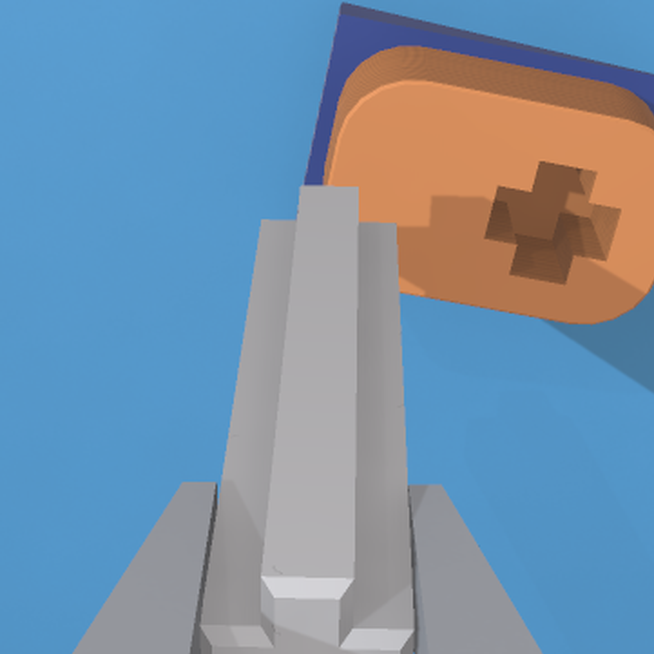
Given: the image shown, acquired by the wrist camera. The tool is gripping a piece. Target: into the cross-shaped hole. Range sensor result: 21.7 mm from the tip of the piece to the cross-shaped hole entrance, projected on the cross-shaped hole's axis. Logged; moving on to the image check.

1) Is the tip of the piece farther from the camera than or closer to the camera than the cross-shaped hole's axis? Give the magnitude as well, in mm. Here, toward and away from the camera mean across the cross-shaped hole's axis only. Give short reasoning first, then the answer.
Leading end at (328, 242), cross-shaped hole at (552, 223)
Gap along the axis ≈ 21.7 mm
Pushed straight in, it lands at (330, 182)
Its miss has a component of 72.0 px closer to the camera
Scale that way ≈ 5.94 px/mm
Offset = 72.0 / 5.94 = 12.1 mm
Final answer: 12.1 mm closer
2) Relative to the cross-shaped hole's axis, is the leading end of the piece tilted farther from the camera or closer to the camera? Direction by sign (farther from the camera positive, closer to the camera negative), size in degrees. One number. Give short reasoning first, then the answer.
If it were straight, the piece would be seen about 25° from end-on
It's seen about 27° from end-on
Its back end leans 27 - 25 = 2° farther from the camera, so its leading end points closer to the camera
Final answer: -2
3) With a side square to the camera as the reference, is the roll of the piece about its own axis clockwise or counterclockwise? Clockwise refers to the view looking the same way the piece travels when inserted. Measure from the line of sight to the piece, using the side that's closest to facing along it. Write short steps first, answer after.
Across its leading end, its midline runs from (270, 241) to (386, 244)
Square to the camera, that would run from (270, 240) to (386, 245)
So it's rolled about 2° counterclockwise
Final answer: Counterclockwise
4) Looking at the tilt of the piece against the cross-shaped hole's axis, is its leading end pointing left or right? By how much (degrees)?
1° right
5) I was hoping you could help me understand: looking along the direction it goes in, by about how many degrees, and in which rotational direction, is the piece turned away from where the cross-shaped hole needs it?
10° counterclockwise
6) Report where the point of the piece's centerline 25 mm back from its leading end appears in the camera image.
(323, 335)
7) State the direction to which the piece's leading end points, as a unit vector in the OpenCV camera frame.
[0.00, -0.37, 0.93]
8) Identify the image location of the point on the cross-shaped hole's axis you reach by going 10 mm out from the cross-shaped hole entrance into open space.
(561, 252)
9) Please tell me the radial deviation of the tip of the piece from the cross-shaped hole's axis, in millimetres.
35.1
